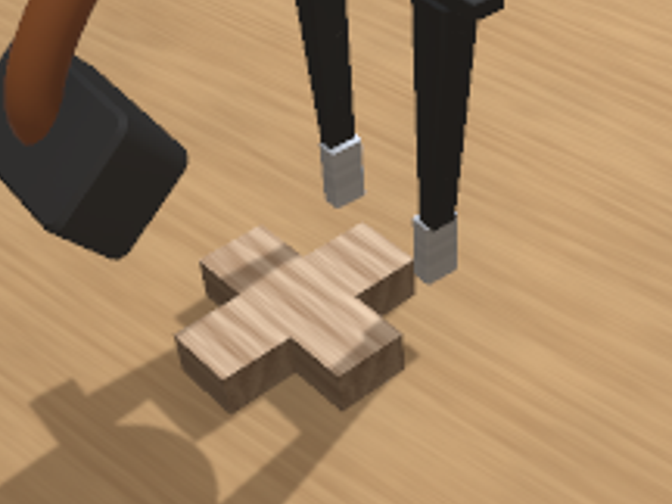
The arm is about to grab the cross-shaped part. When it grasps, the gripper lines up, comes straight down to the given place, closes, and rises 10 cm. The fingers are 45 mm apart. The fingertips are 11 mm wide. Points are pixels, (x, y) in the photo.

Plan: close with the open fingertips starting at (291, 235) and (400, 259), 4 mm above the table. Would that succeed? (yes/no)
no
